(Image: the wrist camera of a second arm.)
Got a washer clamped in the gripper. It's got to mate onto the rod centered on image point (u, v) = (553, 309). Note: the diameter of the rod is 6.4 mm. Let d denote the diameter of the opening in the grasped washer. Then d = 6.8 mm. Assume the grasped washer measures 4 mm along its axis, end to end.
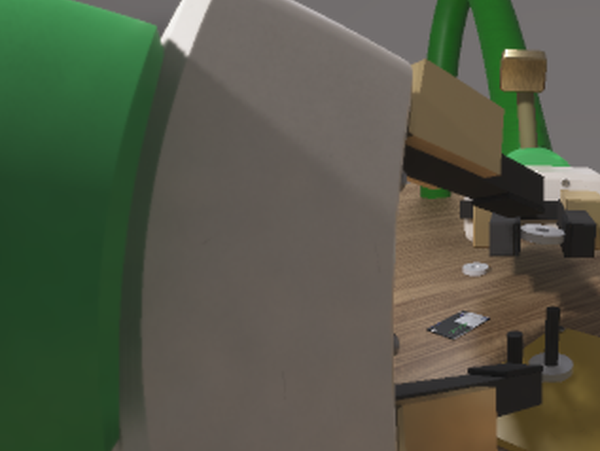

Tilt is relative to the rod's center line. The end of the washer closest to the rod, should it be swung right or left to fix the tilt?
It should be swung right.

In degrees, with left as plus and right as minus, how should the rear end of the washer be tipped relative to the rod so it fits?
+5°

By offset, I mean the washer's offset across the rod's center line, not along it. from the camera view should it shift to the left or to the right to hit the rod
to the right

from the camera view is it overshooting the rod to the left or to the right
to the left

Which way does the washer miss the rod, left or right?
left

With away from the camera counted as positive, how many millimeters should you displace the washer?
-21.7 mm
